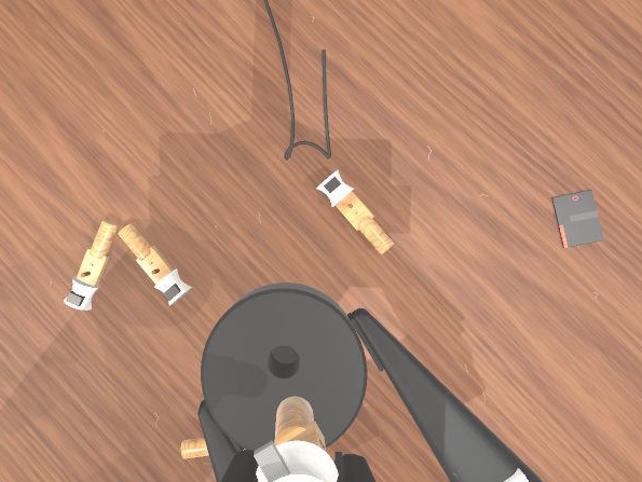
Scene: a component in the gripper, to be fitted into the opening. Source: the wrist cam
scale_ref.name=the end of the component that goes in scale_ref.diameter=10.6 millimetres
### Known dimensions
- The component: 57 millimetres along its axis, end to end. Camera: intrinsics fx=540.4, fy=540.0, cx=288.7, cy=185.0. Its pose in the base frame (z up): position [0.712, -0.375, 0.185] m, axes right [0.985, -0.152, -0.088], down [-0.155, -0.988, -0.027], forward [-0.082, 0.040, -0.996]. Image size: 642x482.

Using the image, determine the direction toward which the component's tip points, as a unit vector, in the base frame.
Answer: [-0.09, -0.02, -1.00]
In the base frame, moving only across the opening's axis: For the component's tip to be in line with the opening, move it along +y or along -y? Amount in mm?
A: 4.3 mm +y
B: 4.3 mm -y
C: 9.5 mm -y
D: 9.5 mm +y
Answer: D
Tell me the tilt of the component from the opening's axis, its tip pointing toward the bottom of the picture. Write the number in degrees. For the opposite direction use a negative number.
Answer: -1
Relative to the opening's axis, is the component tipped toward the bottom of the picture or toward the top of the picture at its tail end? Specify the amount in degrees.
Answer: 1 deg down
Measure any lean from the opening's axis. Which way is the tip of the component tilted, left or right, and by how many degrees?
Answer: Left, 2 degrees
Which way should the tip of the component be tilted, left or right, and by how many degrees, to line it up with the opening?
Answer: Right, 2 degrees
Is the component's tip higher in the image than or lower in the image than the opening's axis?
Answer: Lower
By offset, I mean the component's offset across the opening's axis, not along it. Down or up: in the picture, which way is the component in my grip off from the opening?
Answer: down
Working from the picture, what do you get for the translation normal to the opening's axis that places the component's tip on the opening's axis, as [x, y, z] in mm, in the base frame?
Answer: [-2.7, 9.5, -0.3]
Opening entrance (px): (283, 362)
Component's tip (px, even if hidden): (294, 414)
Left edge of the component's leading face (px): (277, 414)
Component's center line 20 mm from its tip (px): (295, 443)
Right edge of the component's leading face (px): (312, 414)
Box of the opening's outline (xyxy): [267, 345, 299, 378]
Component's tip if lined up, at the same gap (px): (280, 382)
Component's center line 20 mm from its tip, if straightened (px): (293, 441)
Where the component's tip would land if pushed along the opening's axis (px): (296, 390)
